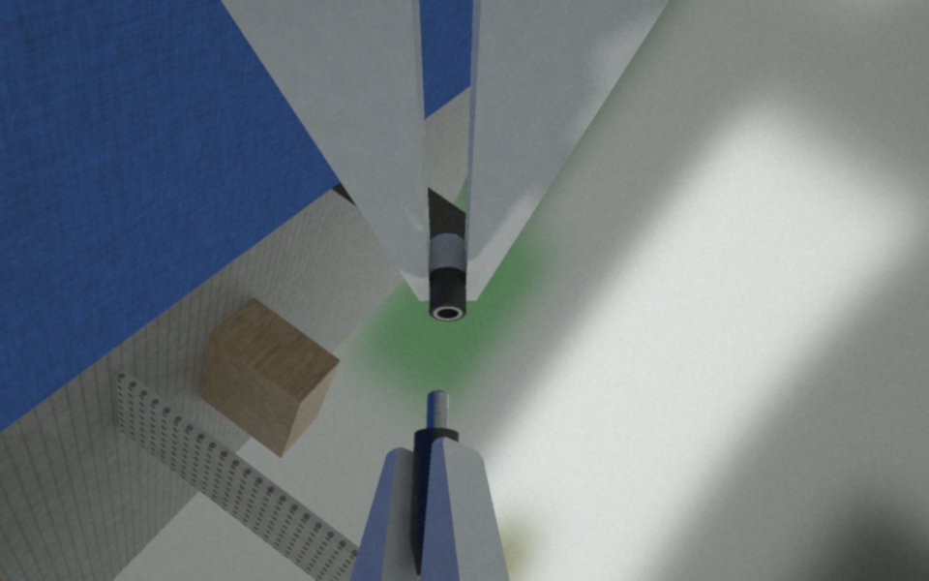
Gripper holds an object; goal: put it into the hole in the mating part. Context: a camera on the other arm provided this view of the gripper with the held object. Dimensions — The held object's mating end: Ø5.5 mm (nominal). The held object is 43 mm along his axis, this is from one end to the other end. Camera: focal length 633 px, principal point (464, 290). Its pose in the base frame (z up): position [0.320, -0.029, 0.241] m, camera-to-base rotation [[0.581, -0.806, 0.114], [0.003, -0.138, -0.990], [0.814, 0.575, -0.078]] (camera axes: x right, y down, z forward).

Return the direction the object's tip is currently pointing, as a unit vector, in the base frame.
[0.76, -0.38, -0.54]

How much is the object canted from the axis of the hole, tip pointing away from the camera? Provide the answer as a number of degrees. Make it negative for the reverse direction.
0
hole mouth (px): (447, 313)
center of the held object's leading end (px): (437, 392)
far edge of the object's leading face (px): (437, 395)
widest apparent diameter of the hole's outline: 22 px
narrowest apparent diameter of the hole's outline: 10 px
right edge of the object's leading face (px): (445, 392)
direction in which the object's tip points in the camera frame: [0.00, -0.87, 0.50]
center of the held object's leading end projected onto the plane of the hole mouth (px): (438, 311)
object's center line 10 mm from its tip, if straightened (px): (437, 430)
